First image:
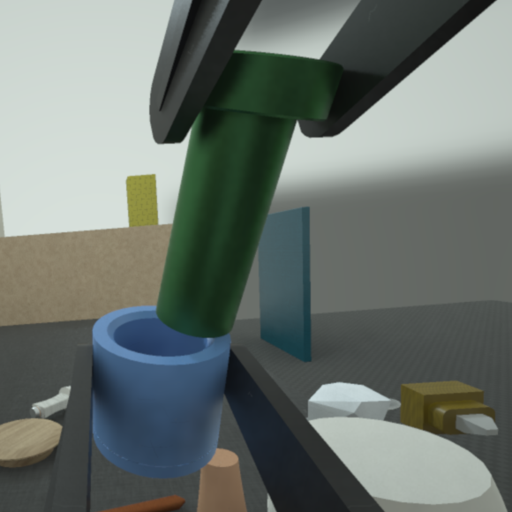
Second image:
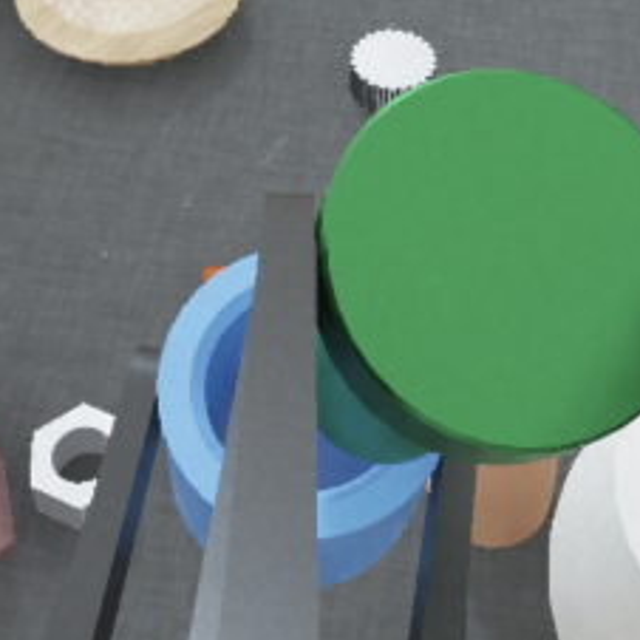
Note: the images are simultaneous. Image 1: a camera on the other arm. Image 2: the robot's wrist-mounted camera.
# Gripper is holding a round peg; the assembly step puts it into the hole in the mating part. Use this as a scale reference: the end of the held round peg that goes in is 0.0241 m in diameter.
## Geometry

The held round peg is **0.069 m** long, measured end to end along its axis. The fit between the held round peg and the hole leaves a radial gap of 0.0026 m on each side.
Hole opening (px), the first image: (160,330)
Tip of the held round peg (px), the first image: (193,316)
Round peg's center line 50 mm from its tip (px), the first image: (236,148)
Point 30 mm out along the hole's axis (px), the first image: (165,235)
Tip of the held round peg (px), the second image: (384,375)
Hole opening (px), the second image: (306,383)
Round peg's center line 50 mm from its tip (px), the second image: (467,295)
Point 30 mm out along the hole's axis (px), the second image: (316,306)
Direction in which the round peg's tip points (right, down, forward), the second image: [-0.12, 0.40, 0.91]
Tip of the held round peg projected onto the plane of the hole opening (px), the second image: (382,384)
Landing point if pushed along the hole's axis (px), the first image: (192,328)

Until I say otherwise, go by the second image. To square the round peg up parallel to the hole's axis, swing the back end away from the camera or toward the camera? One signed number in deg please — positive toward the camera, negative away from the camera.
-8

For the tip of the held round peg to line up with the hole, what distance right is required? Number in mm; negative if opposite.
-10.6

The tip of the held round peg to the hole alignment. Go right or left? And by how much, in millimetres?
Left, 10.6 mm

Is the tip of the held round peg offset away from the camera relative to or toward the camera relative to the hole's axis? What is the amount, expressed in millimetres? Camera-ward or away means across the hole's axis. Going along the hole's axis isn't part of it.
Away, 2.4 mm

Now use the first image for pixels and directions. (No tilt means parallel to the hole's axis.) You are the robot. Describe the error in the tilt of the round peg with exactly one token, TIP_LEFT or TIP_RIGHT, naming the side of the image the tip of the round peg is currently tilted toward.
TIP_LEFT

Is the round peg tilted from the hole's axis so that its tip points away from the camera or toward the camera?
Away
